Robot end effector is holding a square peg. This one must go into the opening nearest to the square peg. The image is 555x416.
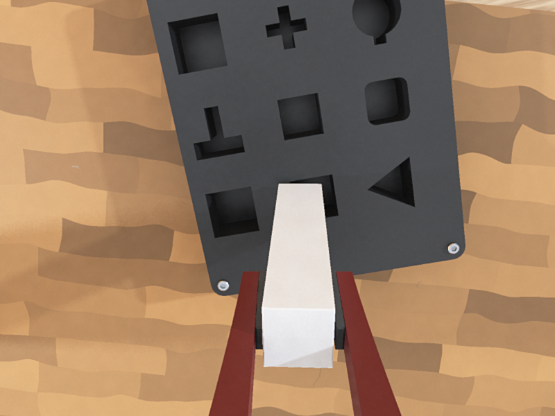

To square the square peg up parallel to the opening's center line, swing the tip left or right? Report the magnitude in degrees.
left, 2.2 degrees
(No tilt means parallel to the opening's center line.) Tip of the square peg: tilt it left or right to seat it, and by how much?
Left by 2.2°
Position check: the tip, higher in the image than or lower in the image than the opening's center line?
lower
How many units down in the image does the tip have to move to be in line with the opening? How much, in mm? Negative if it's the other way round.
-1
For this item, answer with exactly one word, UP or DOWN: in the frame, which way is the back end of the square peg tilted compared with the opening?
DOWN
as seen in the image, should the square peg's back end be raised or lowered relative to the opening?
it should be raised.
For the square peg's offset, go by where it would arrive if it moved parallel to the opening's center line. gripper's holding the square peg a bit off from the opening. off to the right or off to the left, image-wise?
to the left
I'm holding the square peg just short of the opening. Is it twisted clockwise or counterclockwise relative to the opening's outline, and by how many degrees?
Clockwise, 9.8 degrees.
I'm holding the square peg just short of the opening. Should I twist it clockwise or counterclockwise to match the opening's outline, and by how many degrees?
Counterclockwise, 9.8 degrees.
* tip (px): (299, 203)
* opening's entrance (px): (314, 198)
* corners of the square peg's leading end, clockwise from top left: (278, 183), (321, 183), (320, 222), (279, 222)
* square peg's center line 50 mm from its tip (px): (299, 259)
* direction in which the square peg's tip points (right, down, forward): [0.05, -0.37, 0.93]
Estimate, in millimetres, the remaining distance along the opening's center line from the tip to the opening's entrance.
Can't tell exactly when looking along the axis: probably 0 to 17 mm. A look from the side would help.
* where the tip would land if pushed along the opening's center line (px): (299, 201)
